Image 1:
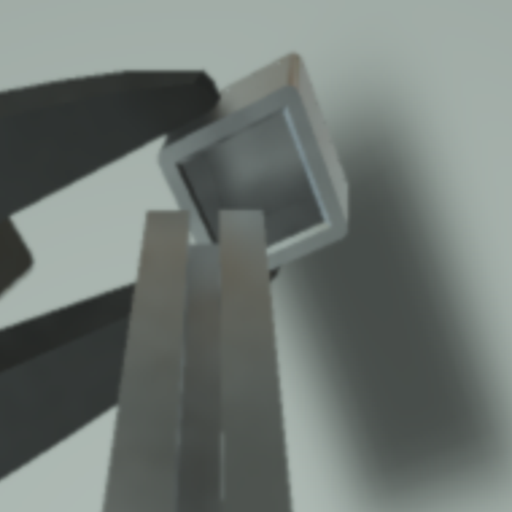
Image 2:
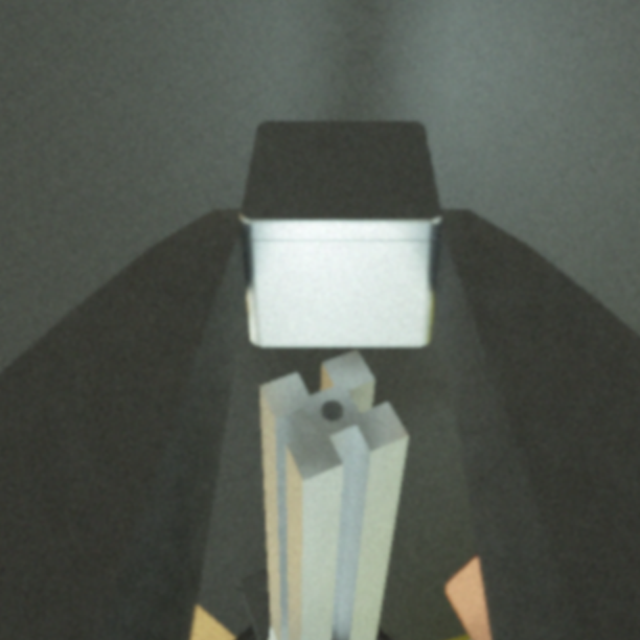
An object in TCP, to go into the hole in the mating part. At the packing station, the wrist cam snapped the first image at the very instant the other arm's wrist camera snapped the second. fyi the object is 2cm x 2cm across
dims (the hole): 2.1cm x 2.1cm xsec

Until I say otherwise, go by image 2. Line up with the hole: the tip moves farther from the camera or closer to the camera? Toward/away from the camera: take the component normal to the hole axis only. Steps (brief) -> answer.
Image 2: tip at (332, 410), hole at (341, 282)
Image 1: tip at (205, 268), hole at (254, 194)
Let g be the gap along the axis, d the offset away from image 2's camera, and s the offset to the right in image 2
s ≈ -1.7 mm
In image 2 it looks 22.5 mm out along the axis: 0.74 g - 0.67 d - 0.01 s = 22.5
In image 1 it looks -6.3 mm across the axis (right is positive): 0.82 d - 0.57 s = -6.3
Solving: g = 22.4 mm, d = -8.9 mm
=> farther
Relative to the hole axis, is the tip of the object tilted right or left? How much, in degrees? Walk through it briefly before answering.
Tip at (332, 410)
50 mm back along its center line: (325, 544)
If it were straight, that would be at (333, 564)
The difference has a component of 8.4 px left
At about 4.59 px/mm, that's 8.4 / 4.59 = 1.8 mm
Its rear end leans asin(1.8 / 50) = 2° that way, so its tip points right
=> 2° right
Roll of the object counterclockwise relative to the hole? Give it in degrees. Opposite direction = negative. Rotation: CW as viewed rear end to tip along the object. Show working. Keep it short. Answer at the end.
Across its tip, its midline runs from (280, 431) to (381, 390)
Matched to the hole, that would run from (276, 409) to (387, 411)
So it's rolled about 26° clockwise
=> -26
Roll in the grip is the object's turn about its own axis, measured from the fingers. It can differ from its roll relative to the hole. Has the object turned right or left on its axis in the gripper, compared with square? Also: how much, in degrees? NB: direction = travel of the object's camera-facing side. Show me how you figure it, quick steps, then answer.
Across its tip, its midline runs from (280, 431) to (381, 390)
Square in the fingers, that would run from (280, 431) to (381, 390)
So it's rolled about 0°
=> 0°
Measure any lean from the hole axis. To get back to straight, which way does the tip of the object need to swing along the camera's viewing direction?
Away from the camera
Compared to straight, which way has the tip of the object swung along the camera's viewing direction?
Toward the camera
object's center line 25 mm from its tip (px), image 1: (203, 331)
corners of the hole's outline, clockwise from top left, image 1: (180, 165), (283, 113), (325, 223), (228, 267)
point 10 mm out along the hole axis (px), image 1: (250, 213)
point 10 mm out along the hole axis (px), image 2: (341, 324)
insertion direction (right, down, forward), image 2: [0.00, -0.85, -0.52]
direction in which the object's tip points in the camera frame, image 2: [0.04, -0.80, -0.59]
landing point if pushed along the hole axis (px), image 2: (331, 319)
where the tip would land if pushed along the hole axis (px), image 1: (216, 222)
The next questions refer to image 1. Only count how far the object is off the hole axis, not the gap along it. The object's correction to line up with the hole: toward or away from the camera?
Toward
